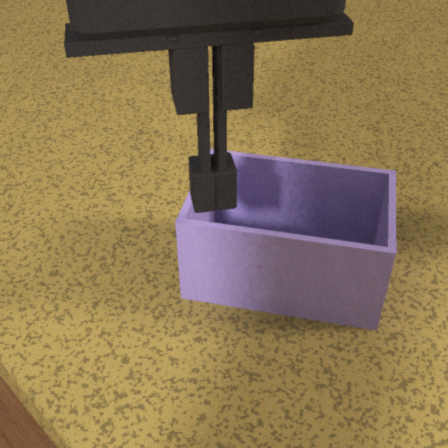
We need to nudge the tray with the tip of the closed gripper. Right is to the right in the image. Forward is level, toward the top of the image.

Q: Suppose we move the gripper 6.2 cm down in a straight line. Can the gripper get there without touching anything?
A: No
